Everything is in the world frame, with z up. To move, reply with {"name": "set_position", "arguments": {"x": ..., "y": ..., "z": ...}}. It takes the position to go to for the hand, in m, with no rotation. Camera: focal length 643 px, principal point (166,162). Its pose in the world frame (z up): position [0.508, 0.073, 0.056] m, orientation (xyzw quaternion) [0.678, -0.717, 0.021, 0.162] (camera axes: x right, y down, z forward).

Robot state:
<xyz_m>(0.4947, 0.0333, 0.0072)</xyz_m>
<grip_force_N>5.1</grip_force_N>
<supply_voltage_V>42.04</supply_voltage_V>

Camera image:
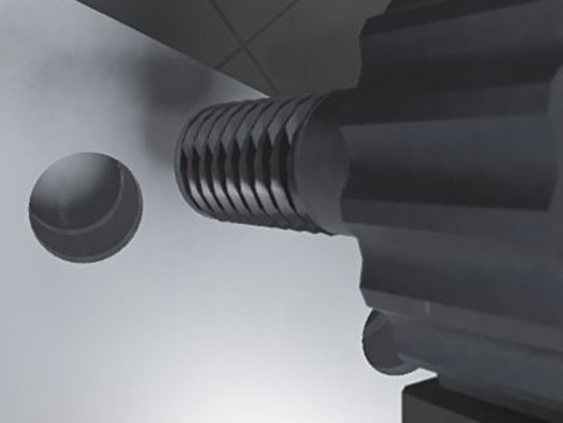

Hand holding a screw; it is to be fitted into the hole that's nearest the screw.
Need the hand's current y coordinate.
0.0333 m
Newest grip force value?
5.1 N
